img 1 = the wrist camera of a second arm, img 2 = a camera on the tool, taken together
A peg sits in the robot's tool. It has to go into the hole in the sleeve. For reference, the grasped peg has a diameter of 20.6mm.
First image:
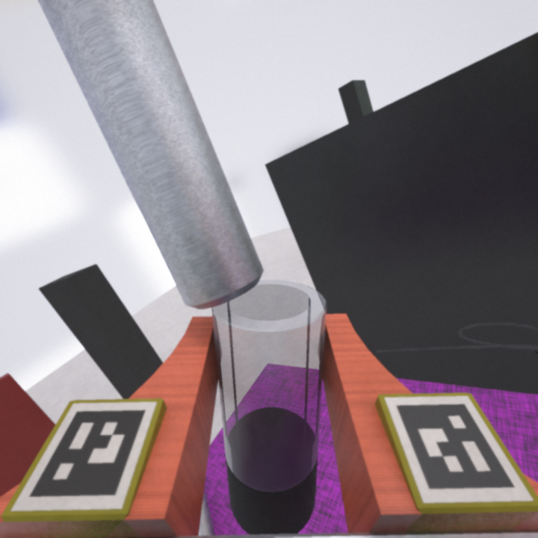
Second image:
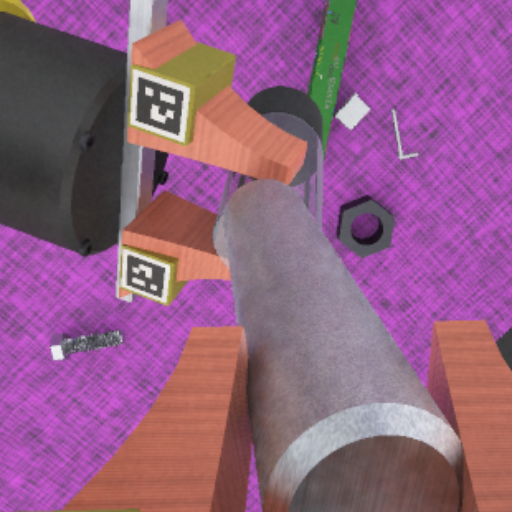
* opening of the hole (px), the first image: (269, 299)
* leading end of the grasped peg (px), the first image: (228, 292)
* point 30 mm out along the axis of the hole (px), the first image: (266, 177)
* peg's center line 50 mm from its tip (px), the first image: (133, 81)
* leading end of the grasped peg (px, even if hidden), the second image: (264, 217)
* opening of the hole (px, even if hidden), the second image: (267, 242)
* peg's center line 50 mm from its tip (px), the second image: (292, 292)
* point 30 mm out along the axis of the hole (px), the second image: (257, 321)
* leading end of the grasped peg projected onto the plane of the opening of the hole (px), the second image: (265, 209)
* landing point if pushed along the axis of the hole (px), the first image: (228, 304)
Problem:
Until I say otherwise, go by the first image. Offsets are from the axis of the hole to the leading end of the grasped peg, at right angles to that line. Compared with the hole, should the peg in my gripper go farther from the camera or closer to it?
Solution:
It should go farther from the camera.
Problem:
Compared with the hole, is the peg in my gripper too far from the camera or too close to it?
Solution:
It's too close to the camera.
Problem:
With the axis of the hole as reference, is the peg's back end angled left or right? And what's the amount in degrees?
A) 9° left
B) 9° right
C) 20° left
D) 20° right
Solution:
C
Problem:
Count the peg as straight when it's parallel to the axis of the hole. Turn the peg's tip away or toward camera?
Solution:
away
